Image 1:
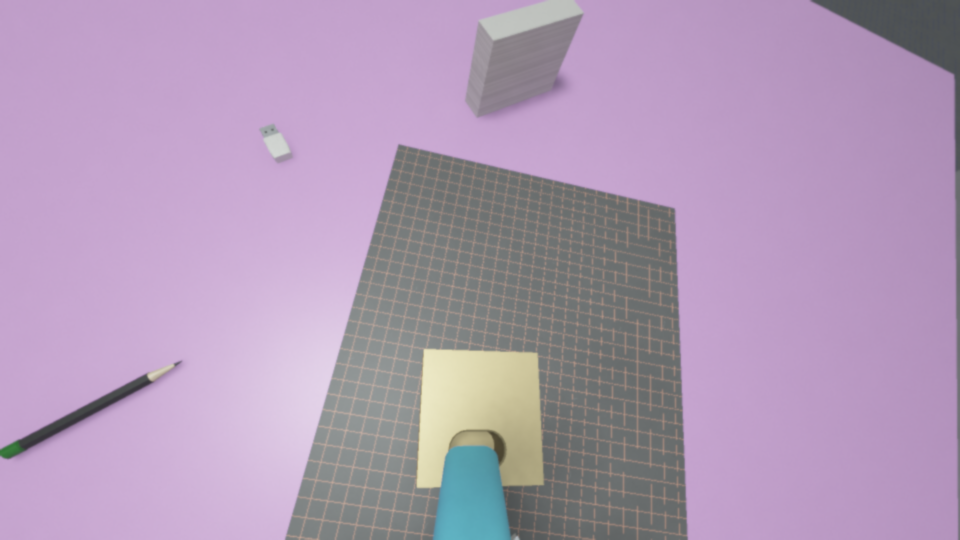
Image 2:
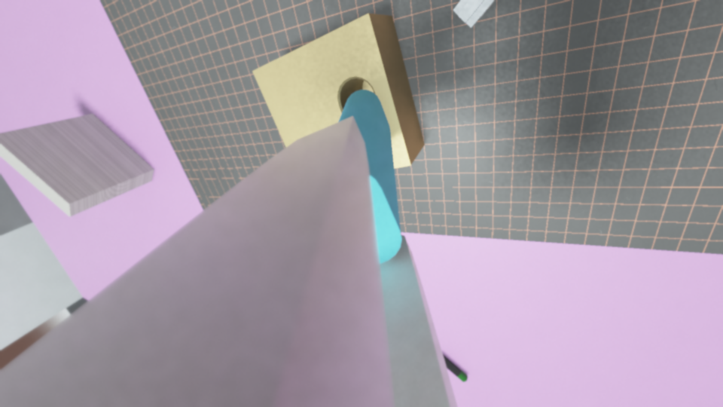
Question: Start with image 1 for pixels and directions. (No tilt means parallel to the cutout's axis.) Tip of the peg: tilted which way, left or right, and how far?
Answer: 7.5° to the right

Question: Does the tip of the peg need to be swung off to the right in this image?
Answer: No.

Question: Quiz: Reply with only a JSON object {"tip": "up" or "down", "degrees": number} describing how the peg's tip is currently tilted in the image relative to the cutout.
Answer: {"tip": "up", "degrees": 18.1}

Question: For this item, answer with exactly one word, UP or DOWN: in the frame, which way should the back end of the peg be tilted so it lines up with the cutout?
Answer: UP

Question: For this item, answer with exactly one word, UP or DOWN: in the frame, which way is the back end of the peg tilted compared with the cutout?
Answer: DOWN

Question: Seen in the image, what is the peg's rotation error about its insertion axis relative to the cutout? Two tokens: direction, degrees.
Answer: anticlockwise 2.5

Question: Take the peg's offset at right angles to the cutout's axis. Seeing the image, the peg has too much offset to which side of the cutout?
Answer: The left

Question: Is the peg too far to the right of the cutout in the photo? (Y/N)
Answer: N

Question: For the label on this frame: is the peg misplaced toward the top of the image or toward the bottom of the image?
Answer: Bottom

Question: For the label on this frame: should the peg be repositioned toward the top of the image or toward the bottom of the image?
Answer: Top
